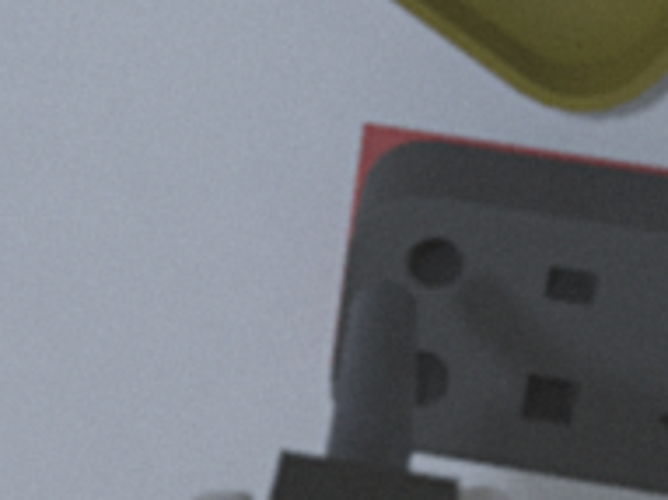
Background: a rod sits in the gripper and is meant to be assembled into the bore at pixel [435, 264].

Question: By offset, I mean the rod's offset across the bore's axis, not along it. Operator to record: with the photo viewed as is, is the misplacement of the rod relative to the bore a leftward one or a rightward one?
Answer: Leftward
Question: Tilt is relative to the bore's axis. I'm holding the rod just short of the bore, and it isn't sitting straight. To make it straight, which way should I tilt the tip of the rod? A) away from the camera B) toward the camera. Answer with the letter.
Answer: B
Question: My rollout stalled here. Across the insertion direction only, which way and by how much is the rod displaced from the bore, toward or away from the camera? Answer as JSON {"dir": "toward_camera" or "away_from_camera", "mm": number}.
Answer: {"dir": "toward_camera", "mm": 13.7}
